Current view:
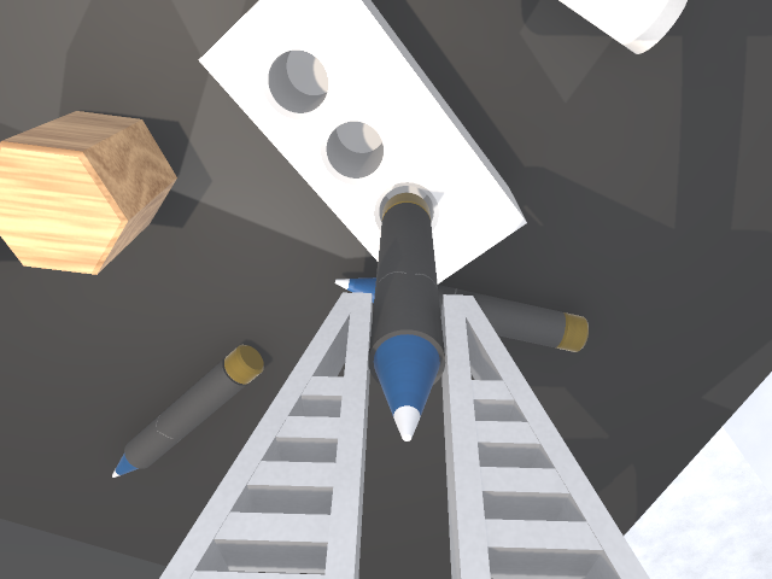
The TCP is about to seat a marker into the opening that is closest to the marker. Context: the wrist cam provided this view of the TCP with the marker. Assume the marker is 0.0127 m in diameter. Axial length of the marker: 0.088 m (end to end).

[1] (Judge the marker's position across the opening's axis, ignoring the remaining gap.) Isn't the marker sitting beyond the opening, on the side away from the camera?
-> No
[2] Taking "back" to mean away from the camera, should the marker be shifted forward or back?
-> back
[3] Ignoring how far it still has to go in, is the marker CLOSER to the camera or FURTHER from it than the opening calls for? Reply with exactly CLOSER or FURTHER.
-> CLOSER
